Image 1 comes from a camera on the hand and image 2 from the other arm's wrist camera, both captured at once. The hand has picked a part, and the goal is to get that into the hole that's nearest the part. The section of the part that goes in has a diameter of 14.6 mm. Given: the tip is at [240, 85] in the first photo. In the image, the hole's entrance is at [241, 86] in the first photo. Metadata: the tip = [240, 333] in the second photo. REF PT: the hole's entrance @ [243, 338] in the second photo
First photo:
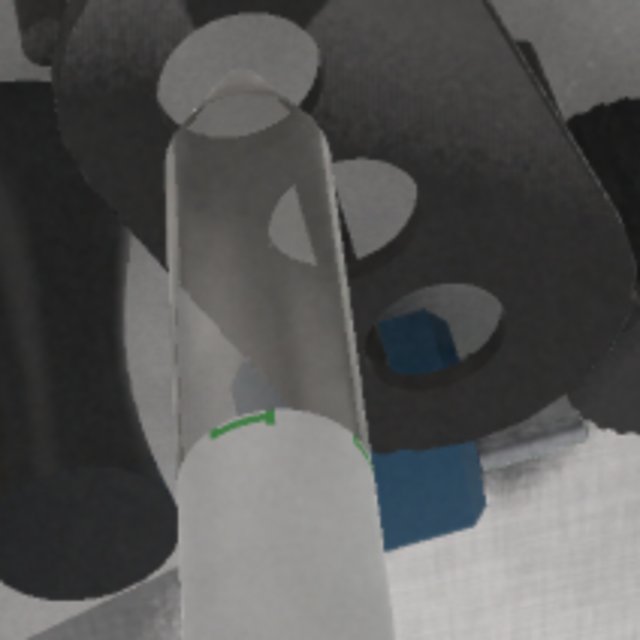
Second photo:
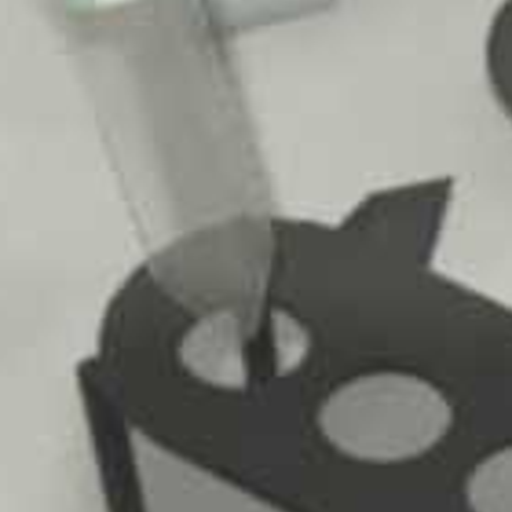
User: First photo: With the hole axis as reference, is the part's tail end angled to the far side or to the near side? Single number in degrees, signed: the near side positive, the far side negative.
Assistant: 7

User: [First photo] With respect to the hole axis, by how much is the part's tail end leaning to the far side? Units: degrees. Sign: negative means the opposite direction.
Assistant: -7

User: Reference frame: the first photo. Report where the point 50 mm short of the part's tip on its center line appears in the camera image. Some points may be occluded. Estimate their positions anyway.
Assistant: [271, 448]

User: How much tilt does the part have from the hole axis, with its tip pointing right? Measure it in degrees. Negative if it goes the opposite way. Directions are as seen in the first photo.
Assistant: 6

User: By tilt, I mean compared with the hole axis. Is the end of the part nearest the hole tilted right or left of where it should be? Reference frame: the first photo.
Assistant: right

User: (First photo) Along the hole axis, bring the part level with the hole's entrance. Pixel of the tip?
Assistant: [239, 82]

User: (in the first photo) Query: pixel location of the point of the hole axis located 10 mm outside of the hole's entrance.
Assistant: [260, 156]

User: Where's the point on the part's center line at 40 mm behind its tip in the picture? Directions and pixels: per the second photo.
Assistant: [148, 72]

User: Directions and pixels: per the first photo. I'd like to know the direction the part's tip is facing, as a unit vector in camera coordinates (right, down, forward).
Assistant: [-0.02, -0.76, 0.65]

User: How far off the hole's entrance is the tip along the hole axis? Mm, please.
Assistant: 0.4 mm

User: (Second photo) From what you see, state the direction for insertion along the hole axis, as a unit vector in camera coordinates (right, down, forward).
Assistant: [-0.04, 0.63, 0.78]

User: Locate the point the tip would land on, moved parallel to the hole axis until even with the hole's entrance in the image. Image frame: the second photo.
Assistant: [240, 336]

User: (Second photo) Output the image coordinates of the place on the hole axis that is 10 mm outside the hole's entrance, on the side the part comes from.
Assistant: [235, 280]
